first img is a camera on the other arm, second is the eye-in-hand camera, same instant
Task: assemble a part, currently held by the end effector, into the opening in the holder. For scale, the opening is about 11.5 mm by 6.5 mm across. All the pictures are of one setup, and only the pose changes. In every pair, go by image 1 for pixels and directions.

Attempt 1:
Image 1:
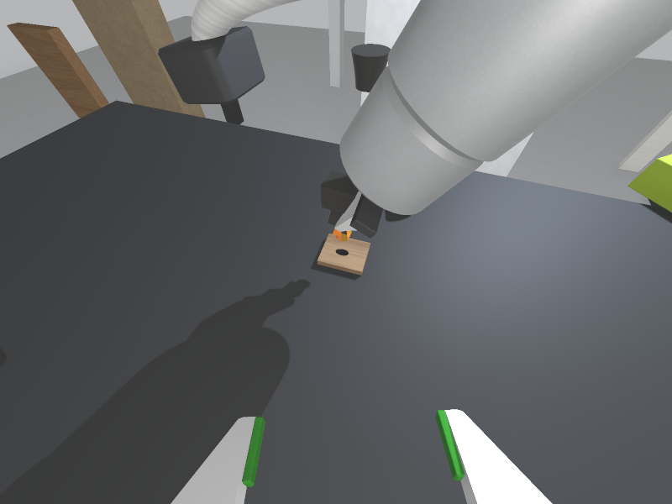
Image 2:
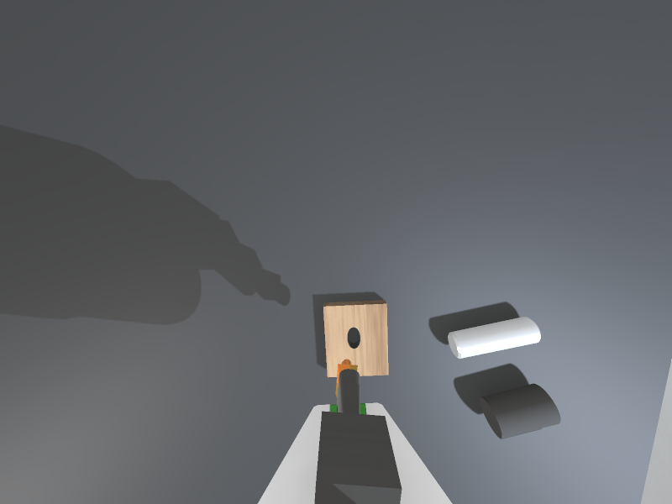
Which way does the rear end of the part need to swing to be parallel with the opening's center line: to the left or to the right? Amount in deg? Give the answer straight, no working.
0°
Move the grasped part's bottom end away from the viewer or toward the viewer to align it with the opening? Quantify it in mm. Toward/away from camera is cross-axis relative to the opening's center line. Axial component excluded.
Away, 5.0 mm
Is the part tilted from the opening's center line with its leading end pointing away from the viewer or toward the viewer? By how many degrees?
0°
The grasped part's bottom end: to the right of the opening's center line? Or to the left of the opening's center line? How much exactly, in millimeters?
Left, 0.2 mm
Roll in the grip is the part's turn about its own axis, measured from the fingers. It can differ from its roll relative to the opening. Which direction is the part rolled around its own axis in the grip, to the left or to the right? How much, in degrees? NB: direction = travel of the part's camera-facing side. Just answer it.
Left, 7°
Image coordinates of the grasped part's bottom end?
(342,238)

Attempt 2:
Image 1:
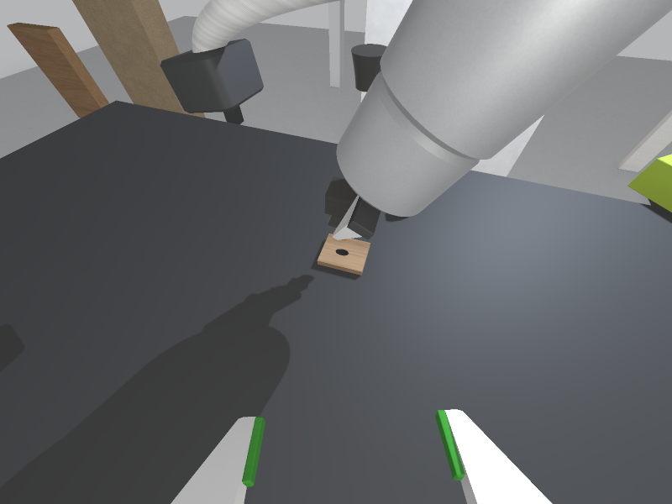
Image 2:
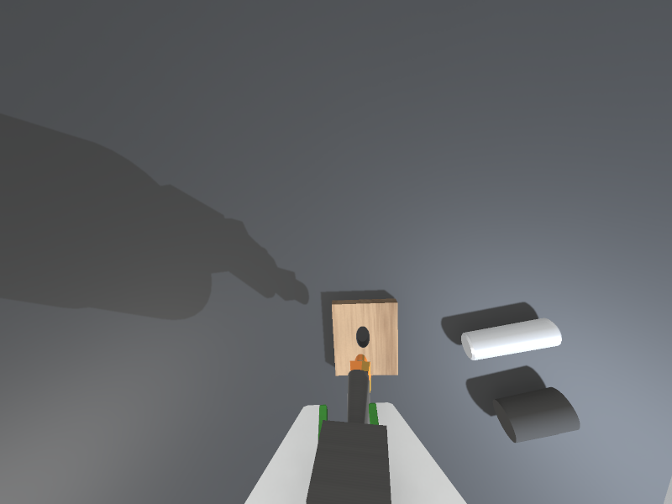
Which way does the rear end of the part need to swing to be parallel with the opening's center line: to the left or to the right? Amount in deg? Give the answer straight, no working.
Left, 3°
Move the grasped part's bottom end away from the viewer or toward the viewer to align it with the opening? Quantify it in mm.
Away, 1.9 mm
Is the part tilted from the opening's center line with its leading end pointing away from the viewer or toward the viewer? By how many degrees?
Away, 7°
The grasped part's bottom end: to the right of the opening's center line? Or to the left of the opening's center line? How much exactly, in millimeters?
Left, 0.7 mm
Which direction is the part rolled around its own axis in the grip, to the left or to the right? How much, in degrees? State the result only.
0°
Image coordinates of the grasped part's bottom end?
(341,237)
